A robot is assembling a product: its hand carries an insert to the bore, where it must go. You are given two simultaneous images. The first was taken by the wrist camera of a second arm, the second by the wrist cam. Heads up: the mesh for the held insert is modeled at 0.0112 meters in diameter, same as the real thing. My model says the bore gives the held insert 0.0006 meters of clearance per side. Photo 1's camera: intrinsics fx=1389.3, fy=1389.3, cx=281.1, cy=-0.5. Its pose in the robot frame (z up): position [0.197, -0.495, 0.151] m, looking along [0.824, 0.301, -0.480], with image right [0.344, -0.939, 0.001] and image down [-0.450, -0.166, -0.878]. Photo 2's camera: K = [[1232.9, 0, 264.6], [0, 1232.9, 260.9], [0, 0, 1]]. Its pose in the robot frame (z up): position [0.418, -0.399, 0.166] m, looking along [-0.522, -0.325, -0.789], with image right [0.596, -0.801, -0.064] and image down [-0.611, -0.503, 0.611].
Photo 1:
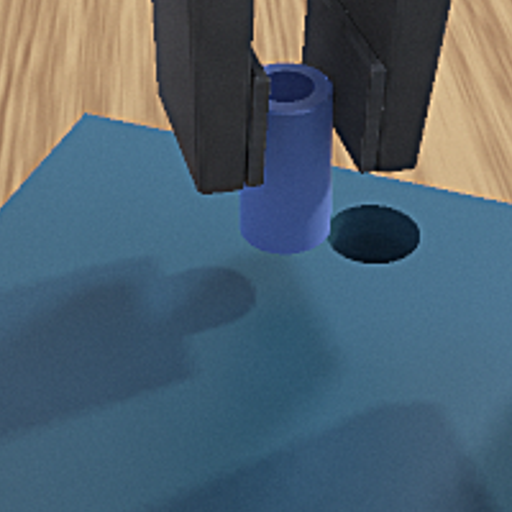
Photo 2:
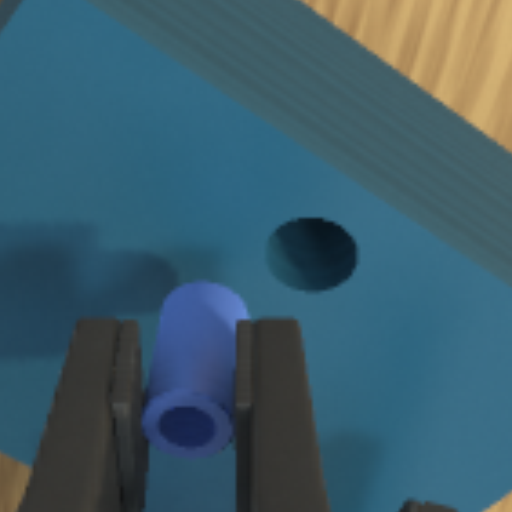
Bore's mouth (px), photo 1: (373, 233)
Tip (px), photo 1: (284, 225)
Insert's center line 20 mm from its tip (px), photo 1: (285, 87)
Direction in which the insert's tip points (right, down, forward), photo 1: [0.00, 0.88, 0.48]
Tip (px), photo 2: (204, 315)
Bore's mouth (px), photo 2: (311, 255)
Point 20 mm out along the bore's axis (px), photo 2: (305, 358)
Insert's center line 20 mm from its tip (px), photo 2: (187, 426)
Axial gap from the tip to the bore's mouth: 8 mm
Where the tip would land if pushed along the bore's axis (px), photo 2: (210, 278)
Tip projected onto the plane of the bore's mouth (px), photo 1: (284, 274)
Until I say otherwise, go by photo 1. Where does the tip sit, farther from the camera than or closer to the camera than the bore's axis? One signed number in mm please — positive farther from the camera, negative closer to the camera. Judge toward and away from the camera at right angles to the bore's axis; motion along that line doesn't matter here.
-9
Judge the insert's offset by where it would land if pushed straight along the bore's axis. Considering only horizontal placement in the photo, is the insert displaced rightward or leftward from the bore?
It's displaced leftward.
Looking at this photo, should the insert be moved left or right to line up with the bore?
It should be moved right.
